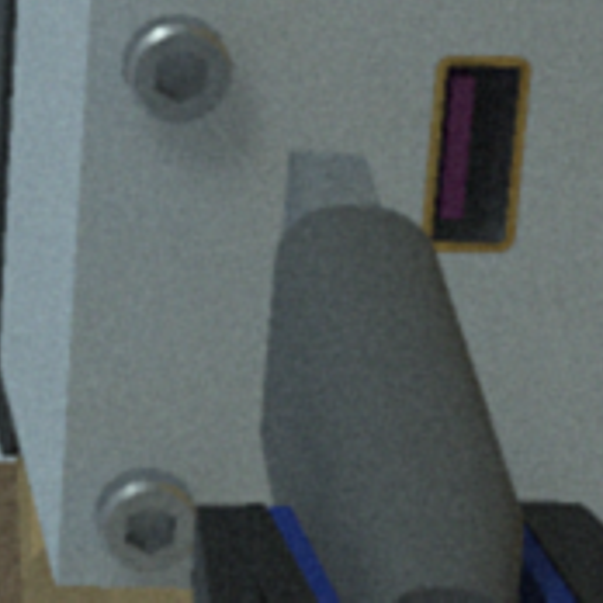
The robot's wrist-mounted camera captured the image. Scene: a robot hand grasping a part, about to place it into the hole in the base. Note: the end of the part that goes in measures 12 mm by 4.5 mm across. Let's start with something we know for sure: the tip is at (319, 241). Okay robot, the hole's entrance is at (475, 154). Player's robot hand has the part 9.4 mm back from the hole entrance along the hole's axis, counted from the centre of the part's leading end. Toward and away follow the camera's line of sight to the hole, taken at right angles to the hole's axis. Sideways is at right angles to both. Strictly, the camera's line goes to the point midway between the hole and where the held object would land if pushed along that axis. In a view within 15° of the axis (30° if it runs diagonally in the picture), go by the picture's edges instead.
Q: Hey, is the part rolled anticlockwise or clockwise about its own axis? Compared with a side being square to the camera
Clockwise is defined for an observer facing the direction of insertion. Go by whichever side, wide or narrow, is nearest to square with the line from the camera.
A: clockwise
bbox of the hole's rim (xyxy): [429, 63, 522, 244]
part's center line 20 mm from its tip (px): (366, 423)

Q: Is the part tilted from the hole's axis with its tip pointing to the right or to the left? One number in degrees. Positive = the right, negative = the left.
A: 6

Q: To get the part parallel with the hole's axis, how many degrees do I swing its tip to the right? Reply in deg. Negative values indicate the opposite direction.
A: -6
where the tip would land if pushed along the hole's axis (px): (284, 171)
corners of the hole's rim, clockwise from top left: (445, 63), (522, 65), (504, 244), (429, 242)
